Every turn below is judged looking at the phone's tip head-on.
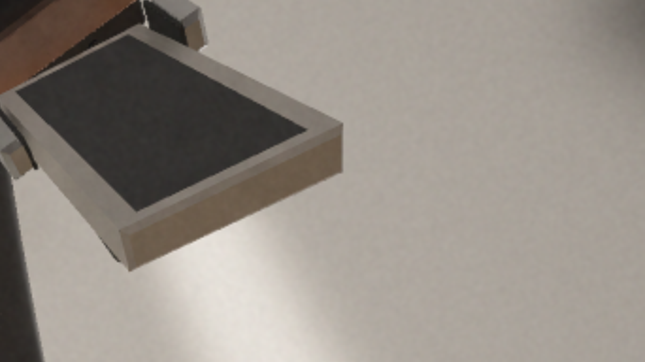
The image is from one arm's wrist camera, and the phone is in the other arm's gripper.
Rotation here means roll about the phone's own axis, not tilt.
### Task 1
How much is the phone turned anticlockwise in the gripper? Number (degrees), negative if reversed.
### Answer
-9.1
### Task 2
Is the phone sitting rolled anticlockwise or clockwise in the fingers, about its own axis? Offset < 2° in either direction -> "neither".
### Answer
Clockwise
